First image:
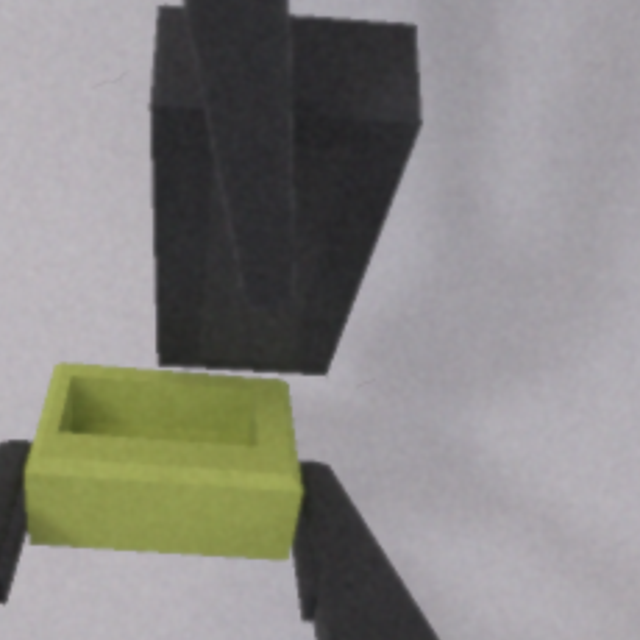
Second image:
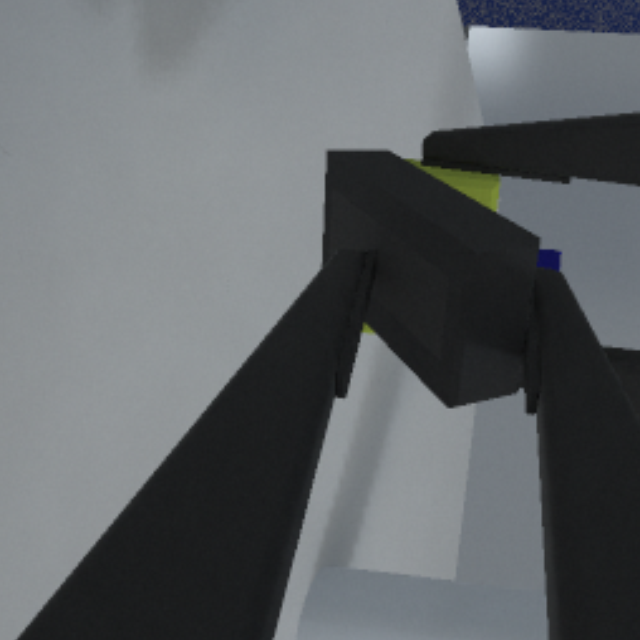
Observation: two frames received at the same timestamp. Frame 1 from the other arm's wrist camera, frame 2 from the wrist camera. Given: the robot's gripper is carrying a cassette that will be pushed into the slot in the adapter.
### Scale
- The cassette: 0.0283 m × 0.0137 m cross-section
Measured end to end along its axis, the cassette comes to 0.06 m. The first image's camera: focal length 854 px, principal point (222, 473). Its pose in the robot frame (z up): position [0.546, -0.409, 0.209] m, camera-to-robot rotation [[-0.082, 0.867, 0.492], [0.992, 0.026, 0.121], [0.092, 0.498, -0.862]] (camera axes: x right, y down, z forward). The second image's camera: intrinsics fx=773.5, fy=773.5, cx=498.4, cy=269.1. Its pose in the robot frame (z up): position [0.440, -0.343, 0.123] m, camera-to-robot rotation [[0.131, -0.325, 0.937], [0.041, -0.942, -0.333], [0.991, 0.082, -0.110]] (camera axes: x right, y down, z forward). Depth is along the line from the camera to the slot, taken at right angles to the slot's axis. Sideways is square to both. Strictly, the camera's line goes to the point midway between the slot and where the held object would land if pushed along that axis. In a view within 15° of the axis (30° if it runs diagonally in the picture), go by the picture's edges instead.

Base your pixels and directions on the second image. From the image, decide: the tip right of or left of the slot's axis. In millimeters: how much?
left, 18.7 mm
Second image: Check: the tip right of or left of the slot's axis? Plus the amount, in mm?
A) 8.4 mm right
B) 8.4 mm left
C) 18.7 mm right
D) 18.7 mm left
D
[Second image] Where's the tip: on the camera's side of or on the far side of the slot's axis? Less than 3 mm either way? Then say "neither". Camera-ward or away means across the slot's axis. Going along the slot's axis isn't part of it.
camera's side
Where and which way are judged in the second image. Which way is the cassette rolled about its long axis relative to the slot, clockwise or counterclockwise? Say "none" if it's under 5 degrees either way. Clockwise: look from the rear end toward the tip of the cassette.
none
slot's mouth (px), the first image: (161, 410)
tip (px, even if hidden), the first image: (242, 338)
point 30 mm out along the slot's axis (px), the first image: (172, 229)
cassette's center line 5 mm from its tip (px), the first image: (245, 323)
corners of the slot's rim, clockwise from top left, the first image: (71, 375), (254, 390), (258, 446), (57, 432)
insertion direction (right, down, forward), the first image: [-0.10, 0.78, 0.62]
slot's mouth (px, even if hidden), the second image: (422, 266)
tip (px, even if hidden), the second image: (352, 212)
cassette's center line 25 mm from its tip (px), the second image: (402, 251)
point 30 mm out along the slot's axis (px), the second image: (411, 317)
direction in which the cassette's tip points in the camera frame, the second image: [-0.53, -0.36, 0.77]
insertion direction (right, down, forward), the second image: [-0.03, -0.33, 0.94]
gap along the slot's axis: 5.0 mm
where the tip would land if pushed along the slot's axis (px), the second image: (355, 206)
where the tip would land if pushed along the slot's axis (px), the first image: (239, 363)
